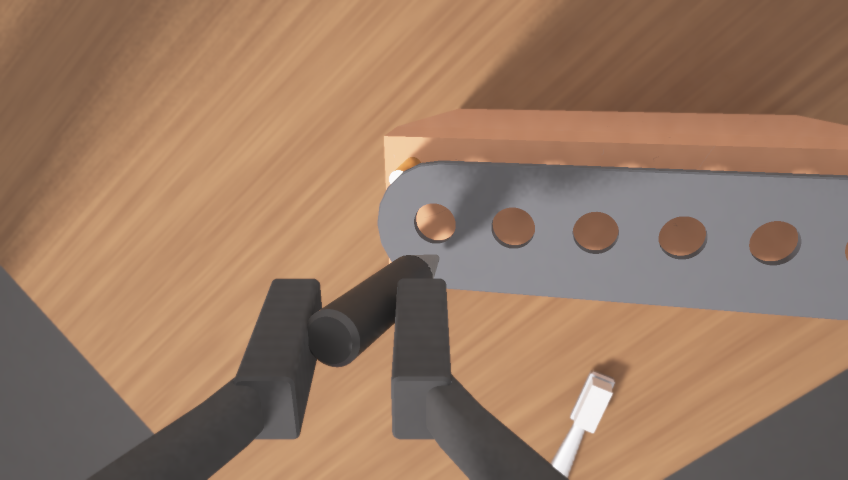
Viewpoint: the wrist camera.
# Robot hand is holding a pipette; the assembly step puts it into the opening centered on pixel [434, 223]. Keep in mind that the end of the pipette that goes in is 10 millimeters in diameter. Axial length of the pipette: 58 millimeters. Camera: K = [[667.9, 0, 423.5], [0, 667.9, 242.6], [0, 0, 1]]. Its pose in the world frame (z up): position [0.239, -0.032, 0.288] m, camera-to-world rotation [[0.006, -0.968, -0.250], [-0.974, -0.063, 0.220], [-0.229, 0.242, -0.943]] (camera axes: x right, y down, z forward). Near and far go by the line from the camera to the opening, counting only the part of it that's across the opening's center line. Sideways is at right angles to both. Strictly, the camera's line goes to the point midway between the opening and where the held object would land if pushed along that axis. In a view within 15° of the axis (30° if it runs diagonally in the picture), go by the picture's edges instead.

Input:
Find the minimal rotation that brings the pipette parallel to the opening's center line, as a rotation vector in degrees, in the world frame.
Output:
[6, -7, 1]
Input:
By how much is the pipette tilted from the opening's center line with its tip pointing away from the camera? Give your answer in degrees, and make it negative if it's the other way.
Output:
4
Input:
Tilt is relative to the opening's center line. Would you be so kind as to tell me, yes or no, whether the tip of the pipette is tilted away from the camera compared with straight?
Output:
Yes
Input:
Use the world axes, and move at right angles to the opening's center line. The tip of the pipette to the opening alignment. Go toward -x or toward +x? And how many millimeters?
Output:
7.5 mm +x
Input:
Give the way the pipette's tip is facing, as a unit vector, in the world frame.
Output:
[-0.02, -0.10, -0.99]
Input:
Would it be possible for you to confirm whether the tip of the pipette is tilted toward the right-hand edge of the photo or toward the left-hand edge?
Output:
It is tilted toward the right-hand edge.
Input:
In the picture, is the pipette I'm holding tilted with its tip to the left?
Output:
No
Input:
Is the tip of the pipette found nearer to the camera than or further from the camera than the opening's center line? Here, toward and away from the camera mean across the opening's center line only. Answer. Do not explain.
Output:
further
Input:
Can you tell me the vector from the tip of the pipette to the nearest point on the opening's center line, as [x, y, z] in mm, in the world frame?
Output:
[7.5, 1.1, 0.9]
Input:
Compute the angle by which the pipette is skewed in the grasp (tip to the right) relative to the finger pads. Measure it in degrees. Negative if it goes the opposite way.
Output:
19
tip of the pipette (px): x=435, y=258
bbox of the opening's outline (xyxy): [414, 203, 455, 243]
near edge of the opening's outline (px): x=444, y=206
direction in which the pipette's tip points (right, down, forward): [0.33, -0.22, 0.92]
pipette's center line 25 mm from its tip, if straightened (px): x=411, y=301
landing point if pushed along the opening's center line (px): x=439, y=252
